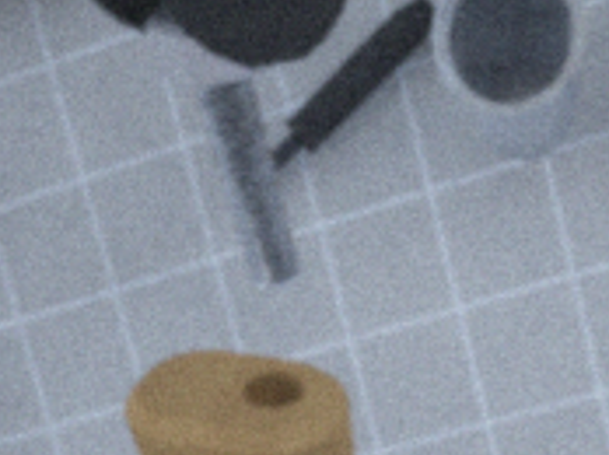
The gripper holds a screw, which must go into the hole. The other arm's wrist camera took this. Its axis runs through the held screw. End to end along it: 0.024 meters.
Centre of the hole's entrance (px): (274, 389)
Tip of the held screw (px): (276, 274)
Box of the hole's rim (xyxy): [243, 371, 305, 408]
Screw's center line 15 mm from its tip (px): (233, 119)
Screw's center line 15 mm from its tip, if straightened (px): (249, 111)
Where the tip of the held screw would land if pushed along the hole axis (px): (294, 375)
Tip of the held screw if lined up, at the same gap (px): (254, 288)
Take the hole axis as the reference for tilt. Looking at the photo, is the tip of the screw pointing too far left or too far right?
It's pointing too far right.
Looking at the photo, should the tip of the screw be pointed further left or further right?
It should be pointed further left.
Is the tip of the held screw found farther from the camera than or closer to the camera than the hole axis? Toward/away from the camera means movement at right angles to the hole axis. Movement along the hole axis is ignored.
Farther
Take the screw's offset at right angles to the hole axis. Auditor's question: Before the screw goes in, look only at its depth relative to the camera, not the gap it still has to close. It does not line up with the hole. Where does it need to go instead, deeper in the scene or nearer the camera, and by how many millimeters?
Nearer the camera, 2.1 mm
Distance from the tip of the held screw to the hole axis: 3.1 mm
